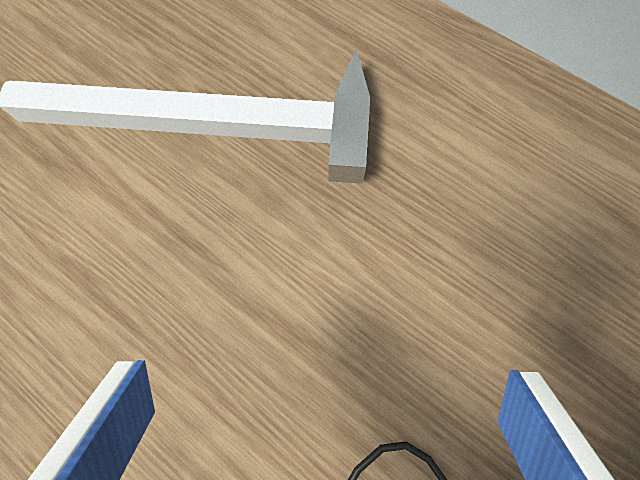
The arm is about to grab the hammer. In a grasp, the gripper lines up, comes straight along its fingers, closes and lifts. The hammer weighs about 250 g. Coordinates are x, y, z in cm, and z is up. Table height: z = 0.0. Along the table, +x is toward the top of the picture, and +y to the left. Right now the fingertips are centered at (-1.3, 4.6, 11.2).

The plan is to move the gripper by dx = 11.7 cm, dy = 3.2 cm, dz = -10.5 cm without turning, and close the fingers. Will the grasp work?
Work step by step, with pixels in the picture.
Open fingertips: (197, 166) and (343, 169)
Their height above the table: 0.8 cm
Way in: a finger hits the hammer at (355, 166).
Answer: No.

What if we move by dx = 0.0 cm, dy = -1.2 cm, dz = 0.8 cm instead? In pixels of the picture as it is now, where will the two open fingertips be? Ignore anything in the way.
(185, 388) and (569, 398)

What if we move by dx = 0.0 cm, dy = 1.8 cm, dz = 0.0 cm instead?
(77, 386) and (426, 395)

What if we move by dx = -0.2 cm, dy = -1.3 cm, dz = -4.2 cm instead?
(239, 385) and (490, 391)

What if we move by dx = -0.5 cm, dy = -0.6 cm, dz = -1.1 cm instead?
(186, 402) and (507, 411)
